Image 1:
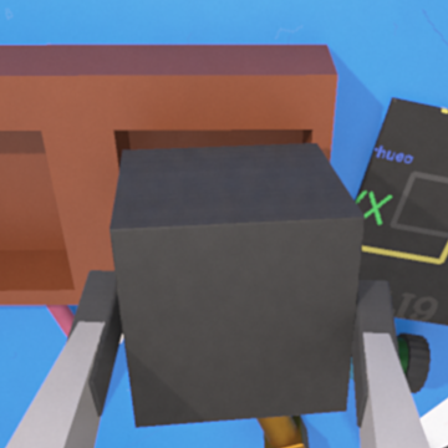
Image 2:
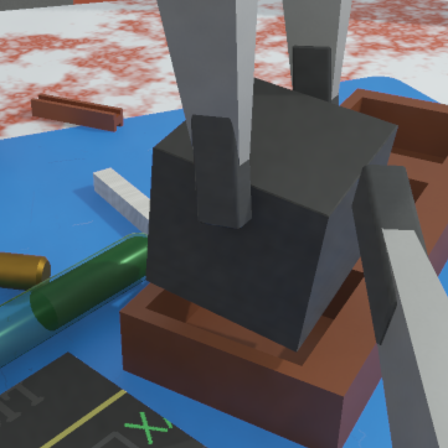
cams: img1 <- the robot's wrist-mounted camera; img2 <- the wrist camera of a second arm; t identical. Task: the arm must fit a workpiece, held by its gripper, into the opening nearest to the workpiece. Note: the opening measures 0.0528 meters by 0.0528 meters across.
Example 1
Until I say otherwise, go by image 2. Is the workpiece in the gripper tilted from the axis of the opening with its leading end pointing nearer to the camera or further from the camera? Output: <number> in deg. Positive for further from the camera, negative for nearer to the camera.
8

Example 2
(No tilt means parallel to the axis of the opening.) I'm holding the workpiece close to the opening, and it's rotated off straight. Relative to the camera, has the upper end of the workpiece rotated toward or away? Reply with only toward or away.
toward

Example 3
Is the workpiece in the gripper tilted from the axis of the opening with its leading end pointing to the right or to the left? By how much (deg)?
5 degrees left

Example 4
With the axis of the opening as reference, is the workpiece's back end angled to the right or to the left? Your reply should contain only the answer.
right

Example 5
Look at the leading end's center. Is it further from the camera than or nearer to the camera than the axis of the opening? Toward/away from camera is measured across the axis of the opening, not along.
nearer

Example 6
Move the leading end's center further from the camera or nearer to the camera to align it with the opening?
further
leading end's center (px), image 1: [223, 235]
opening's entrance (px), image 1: [216, 216]
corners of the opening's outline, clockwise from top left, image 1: [113, 130], [312, 129], [302, 287], [135, 289]
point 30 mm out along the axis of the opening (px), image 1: [214, 277]
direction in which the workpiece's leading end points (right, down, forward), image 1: [-0.12, -0.53, 0.84]
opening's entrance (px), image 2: [258, 290]
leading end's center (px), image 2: [256, 267]
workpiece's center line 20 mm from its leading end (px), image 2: [265, 218]
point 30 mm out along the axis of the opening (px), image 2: [262, 210]
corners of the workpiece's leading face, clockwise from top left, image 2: [224, 198], [361, 254], [296, 353], [145, 281]
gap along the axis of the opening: 1.0 cm
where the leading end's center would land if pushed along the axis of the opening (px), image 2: [255, 293]
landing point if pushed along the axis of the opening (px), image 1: [224, 216]
